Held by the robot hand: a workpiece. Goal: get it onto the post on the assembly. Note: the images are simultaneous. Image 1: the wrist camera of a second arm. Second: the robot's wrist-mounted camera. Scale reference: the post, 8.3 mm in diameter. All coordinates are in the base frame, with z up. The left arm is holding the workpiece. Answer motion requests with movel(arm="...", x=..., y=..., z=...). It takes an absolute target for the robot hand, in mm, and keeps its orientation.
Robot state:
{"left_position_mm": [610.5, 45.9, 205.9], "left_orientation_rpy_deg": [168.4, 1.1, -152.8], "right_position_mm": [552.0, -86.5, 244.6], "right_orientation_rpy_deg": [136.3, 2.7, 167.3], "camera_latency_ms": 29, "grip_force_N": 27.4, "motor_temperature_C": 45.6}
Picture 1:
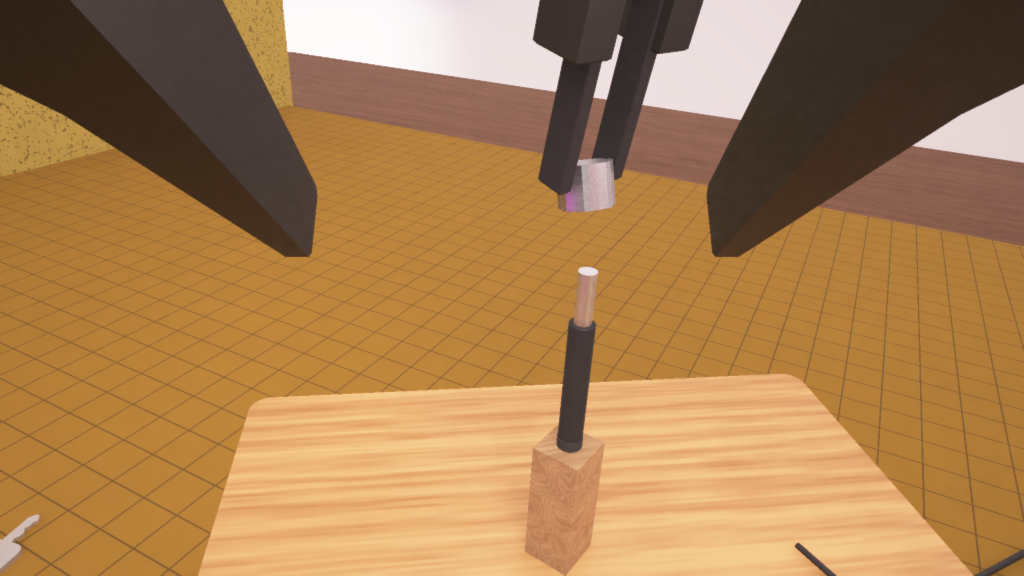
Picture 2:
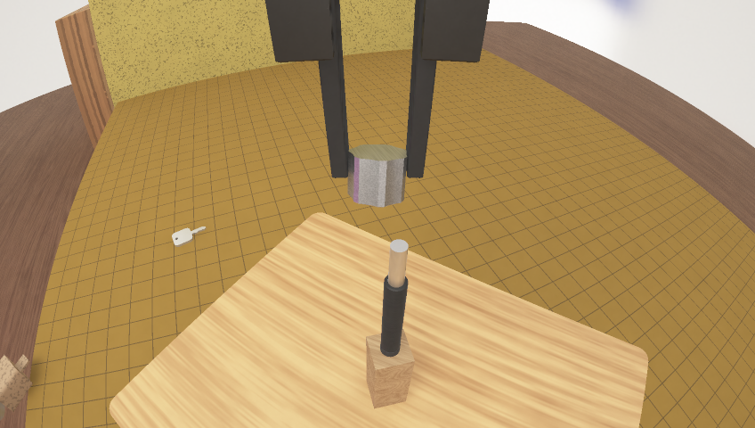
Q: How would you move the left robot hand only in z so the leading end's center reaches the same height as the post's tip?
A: movel(arm="left", x=610.5, y=45.9, z=173.2)
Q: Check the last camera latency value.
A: 29 ms
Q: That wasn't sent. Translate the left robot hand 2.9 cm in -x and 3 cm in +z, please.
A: movel(arm="left", x=581.5, y=45.9, z=235.9)
